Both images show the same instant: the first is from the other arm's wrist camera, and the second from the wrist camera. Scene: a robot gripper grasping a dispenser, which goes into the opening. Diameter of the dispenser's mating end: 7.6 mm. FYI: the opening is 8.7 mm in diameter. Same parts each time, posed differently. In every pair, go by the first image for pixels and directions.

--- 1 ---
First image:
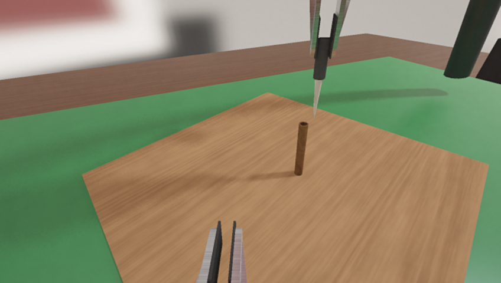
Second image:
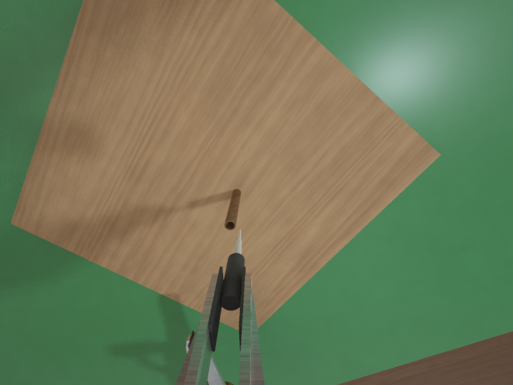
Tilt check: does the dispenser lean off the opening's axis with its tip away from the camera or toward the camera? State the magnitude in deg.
toward, 5°
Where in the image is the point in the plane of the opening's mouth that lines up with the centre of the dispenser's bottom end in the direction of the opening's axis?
(312, 124)
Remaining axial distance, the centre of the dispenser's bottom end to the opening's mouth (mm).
9.0 mm

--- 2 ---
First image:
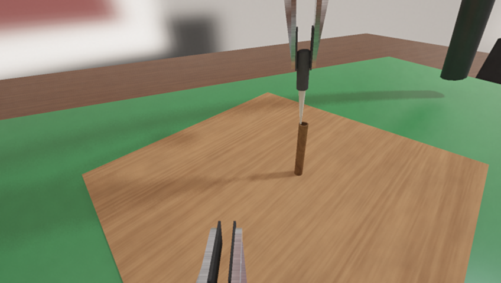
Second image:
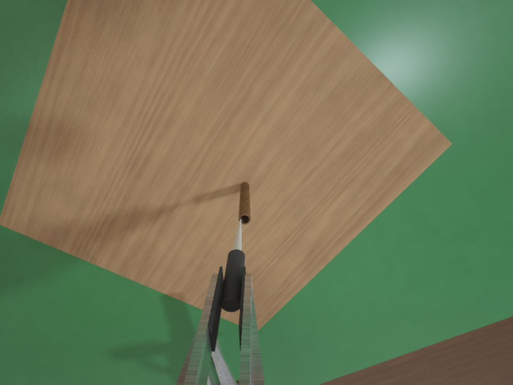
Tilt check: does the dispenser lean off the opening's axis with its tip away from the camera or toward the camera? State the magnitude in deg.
away, 4°
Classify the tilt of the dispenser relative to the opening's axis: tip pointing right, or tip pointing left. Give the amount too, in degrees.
right, 2°
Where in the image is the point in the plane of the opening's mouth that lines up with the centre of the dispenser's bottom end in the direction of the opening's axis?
(300, 123)
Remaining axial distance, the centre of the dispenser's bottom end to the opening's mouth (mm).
0.2 mm

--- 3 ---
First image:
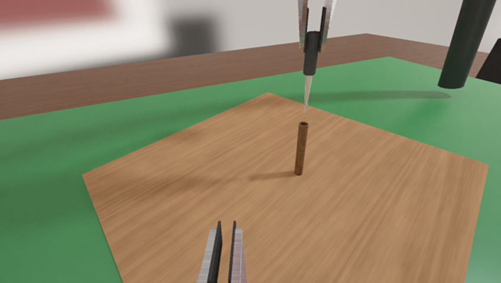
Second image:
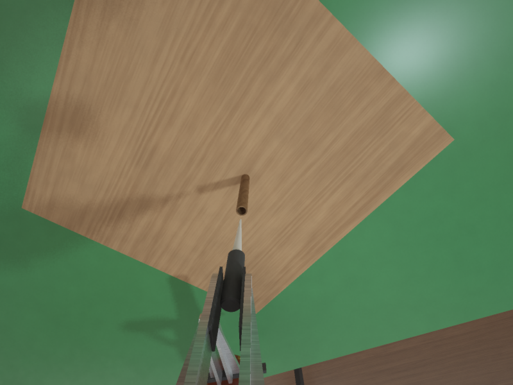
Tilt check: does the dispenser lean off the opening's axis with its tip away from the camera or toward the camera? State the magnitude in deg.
0°
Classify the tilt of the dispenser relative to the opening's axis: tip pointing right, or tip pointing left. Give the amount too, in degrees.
0°
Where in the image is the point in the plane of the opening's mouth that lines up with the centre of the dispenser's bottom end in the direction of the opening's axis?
(303, 123)
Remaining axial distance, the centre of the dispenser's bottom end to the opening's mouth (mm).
15.0 mm

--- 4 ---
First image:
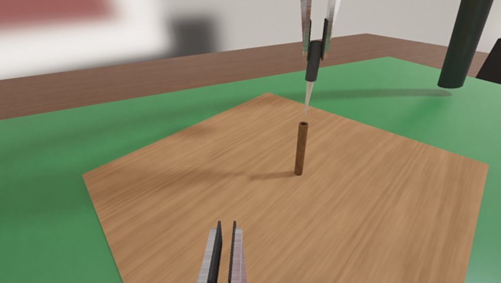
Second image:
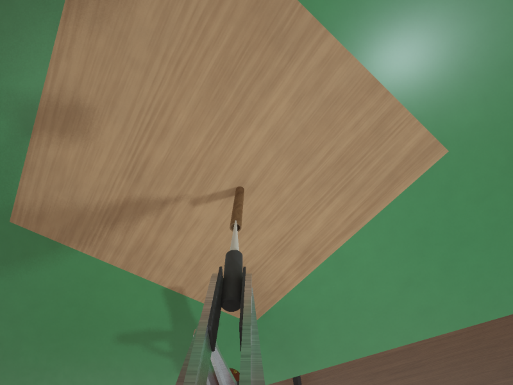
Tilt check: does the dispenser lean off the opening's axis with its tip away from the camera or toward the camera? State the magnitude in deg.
toward, 1°
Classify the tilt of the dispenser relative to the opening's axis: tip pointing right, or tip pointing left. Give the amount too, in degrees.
left, 3°
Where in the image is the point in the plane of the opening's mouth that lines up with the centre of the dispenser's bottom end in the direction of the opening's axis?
(304, 119)
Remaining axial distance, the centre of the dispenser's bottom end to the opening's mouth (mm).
4.7 mm

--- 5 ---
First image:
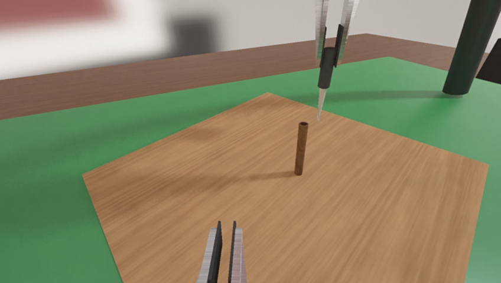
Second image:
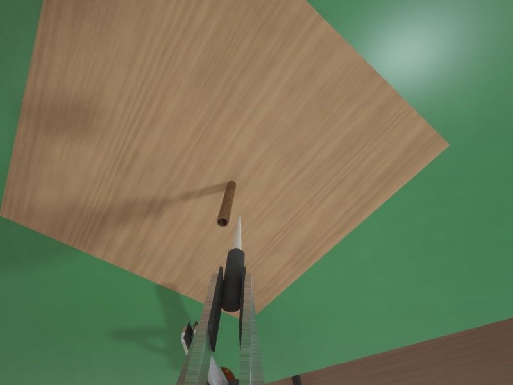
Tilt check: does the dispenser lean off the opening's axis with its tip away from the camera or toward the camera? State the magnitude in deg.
away, 3°
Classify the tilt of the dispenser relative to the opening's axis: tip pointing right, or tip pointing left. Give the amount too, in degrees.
left, 1°
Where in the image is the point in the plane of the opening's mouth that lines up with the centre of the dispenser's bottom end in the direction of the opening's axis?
(317, 121)
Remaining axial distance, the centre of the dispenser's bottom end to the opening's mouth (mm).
0.2 mm

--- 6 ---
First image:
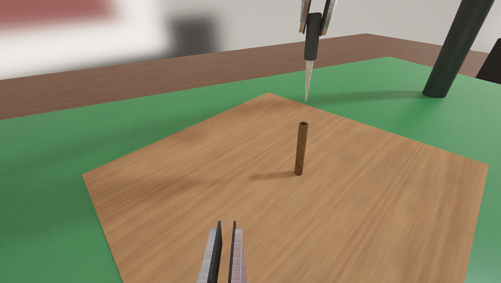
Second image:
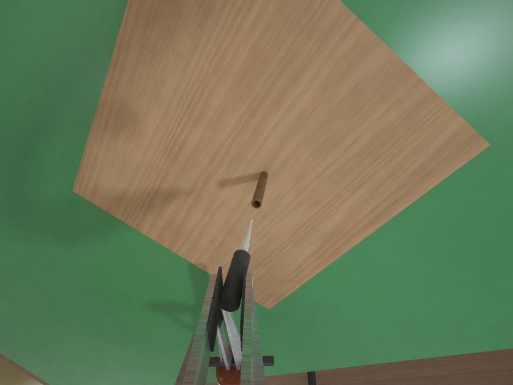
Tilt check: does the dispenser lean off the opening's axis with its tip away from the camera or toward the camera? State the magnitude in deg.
0°
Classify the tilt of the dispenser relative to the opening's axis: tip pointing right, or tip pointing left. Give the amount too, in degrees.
0°
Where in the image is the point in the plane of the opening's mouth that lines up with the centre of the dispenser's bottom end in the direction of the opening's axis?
(303, 123)
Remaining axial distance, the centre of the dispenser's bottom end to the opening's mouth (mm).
29.7 mm
